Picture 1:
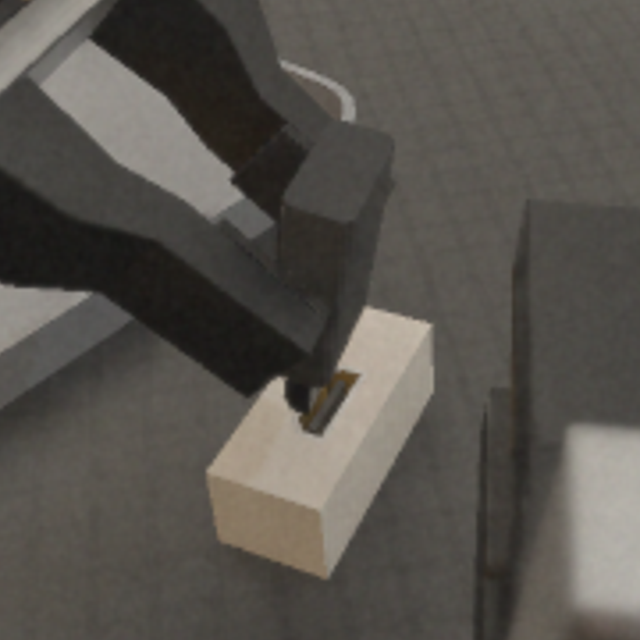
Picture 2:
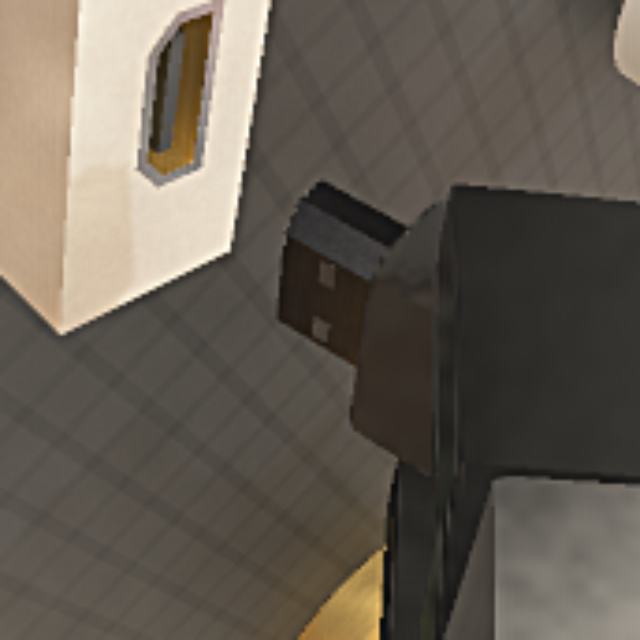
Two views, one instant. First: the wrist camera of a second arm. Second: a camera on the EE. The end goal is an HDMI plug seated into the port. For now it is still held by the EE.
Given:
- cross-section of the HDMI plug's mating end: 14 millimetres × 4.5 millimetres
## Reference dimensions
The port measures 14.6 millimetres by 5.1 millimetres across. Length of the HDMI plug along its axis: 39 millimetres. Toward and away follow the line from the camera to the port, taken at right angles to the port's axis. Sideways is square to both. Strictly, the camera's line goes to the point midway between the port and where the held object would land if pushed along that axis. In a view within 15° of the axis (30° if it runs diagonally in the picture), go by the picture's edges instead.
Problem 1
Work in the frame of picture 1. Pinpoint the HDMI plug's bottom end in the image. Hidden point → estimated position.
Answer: (309, 377)
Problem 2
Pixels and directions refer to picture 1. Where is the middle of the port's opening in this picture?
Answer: (326, 400)
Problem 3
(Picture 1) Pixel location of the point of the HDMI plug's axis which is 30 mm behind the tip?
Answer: (333, 222)
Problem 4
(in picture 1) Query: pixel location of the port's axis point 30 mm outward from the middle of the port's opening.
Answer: (312, 250)
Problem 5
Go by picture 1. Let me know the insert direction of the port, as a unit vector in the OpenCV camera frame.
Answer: [0.05, 0.80, 0.60]
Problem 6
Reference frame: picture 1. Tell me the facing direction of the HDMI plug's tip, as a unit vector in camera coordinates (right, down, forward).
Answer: [-0.13, 0.75, 0.64]
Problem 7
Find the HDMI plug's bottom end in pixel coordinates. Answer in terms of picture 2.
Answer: (295, 259)
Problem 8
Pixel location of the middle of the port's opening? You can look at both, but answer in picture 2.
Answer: (177, 99)
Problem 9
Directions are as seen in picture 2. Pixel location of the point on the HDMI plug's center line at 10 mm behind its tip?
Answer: (403, 322)
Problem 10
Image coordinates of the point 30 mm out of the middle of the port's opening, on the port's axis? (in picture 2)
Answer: (464, 326)
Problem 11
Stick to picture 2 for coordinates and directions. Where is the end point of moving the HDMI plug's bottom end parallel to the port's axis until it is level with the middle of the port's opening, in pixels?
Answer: (187, 170)
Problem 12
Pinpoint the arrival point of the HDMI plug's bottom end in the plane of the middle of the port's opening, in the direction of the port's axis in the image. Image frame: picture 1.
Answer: (316, 439)
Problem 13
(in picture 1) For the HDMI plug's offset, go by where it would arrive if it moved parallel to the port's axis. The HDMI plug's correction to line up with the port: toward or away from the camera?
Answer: Away
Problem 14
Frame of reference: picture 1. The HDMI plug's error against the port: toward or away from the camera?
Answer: Toward
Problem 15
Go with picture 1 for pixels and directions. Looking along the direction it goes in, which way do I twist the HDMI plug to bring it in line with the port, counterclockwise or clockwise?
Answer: Twist it 7° clockwise.
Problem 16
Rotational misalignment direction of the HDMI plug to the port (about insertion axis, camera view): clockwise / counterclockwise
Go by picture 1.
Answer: counterclockwise
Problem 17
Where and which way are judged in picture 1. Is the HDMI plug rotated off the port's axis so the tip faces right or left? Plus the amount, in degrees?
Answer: Left, 10°
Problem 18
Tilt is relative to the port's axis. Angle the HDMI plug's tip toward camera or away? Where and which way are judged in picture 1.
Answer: toward
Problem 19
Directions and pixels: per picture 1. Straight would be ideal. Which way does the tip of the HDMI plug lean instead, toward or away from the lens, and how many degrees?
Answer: Away from the lens, 5°
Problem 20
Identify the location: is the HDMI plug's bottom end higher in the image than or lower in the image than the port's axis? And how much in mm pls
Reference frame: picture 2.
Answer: Lower, 3.9 mm
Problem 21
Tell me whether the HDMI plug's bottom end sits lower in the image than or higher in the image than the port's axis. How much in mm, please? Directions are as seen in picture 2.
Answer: Lower, 3.9 mm
